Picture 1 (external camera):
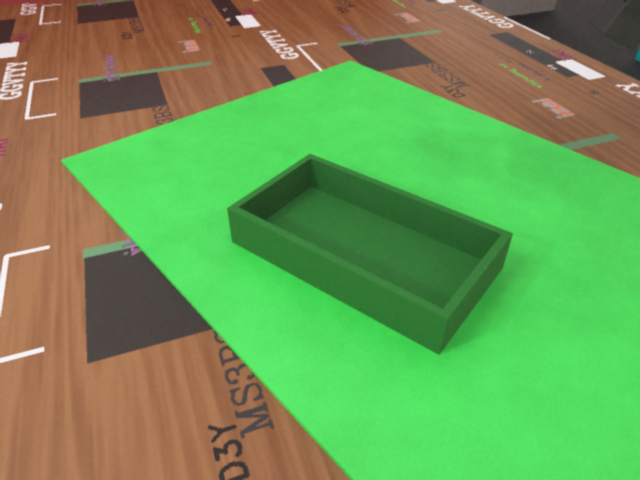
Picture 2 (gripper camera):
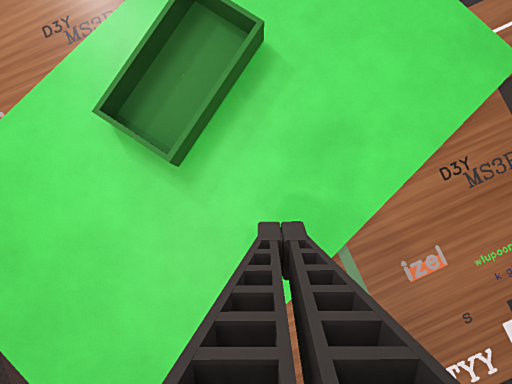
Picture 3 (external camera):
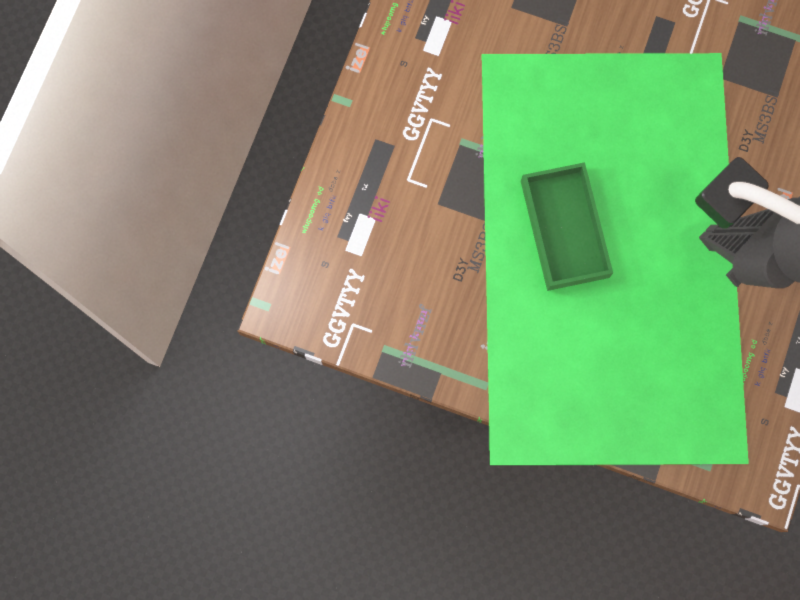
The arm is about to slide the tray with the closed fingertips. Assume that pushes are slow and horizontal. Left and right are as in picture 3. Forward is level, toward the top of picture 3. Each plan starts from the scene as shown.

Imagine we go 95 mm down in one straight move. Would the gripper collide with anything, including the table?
Yes.

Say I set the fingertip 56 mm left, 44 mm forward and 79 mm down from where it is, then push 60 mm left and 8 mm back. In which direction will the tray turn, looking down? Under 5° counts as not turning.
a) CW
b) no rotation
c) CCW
b

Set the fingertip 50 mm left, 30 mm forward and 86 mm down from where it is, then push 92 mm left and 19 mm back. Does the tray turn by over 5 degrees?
Yes.
